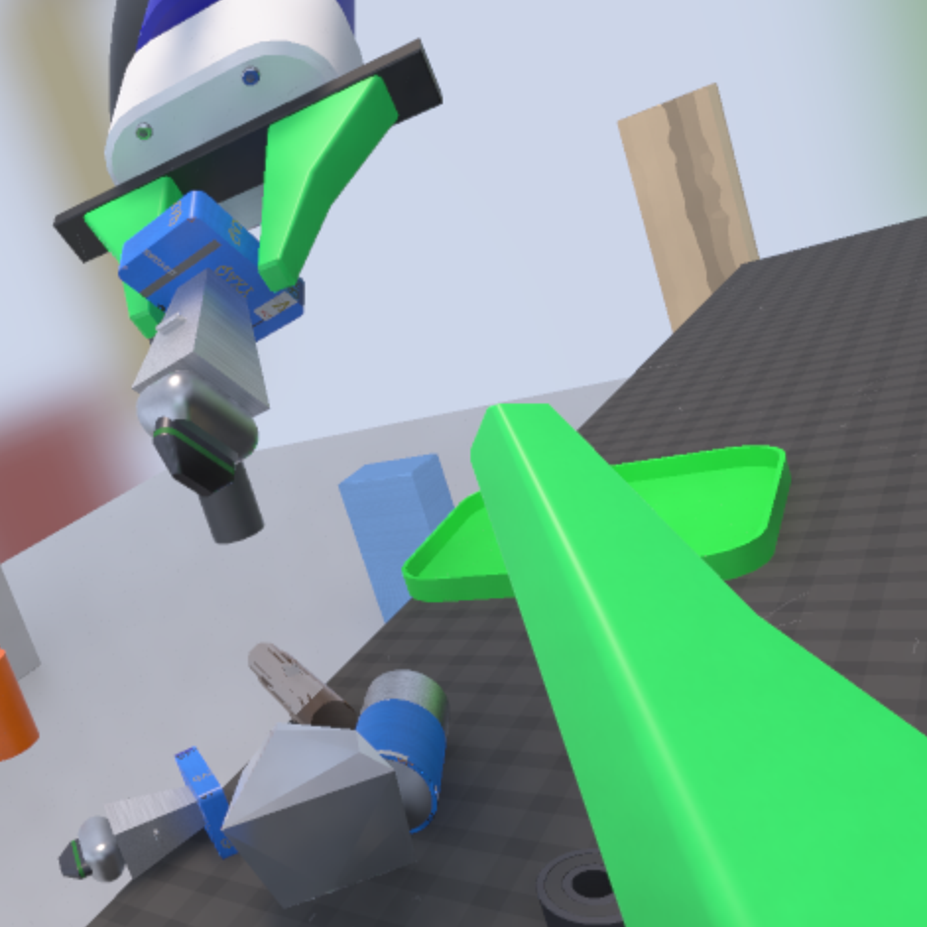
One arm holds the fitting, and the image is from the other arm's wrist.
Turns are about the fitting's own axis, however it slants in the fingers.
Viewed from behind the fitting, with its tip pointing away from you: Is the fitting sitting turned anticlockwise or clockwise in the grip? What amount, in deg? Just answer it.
14° clockwise

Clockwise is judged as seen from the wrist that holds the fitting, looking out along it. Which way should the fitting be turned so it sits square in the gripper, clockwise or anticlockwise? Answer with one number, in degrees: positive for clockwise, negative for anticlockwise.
-14

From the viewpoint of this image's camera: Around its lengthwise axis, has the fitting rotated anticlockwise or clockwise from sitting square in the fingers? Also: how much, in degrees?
14° anticlockwise

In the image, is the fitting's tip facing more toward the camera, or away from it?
Toward
